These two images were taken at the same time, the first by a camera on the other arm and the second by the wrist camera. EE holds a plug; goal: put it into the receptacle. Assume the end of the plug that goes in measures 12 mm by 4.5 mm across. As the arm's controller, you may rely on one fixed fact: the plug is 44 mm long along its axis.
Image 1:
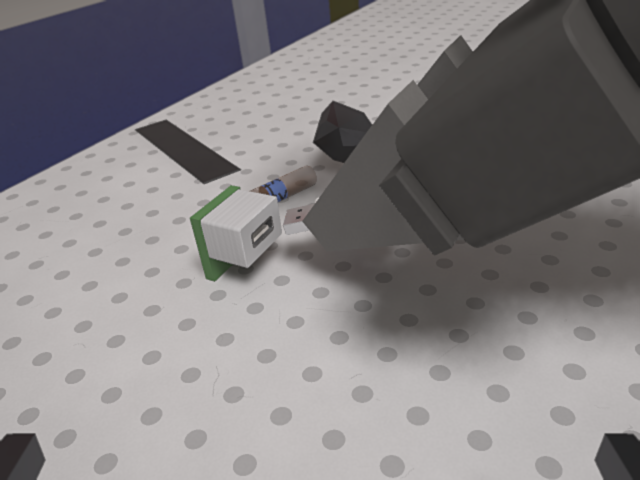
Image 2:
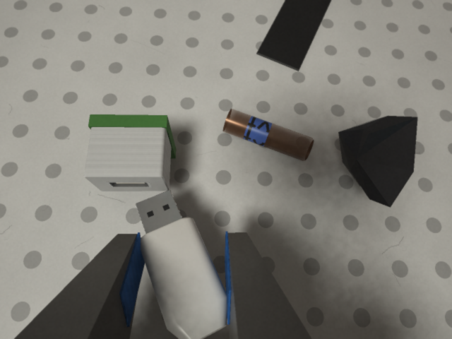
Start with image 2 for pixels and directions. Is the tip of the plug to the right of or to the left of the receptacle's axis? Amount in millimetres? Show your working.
Tip at (154, 199), receptacle at (129, 184)
Gap along the axis ≈ 5.1 mm
Pushed straight in, it lands at (155, 184)
Its miss has a component of 25.4 px to the right
Scale that way ≈ 3.06 px/mm
Offset = 25.4 / 3.06 = 8.3 mm
Answer: 8.3 mm right
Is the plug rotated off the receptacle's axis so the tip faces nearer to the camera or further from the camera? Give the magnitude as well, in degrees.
17° further
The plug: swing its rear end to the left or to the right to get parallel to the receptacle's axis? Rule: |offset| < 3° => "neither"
Left
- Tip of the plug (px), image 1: (286, 222)
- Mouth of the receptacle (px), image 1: (262, 231)
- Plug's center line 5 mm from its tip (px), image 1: (299, 219)
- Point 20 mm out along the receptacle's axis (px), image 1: (309, 242)
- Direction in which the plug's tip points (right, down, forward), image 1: [-0.96, 0.20, 0.21]
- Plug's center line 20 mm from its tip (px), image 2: (175, 252)
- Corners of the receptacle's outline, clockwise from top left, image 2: (108, 182), (146, 182), (149, 186), (113, 186)
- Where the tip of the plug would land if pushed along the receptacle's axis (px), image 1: (274, 219)
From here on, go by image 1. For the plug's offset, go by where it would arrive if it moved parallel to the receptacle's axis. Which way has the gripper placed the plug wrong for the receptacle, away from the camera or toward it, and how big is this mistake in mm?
Away from the camera, 6.6 mm.
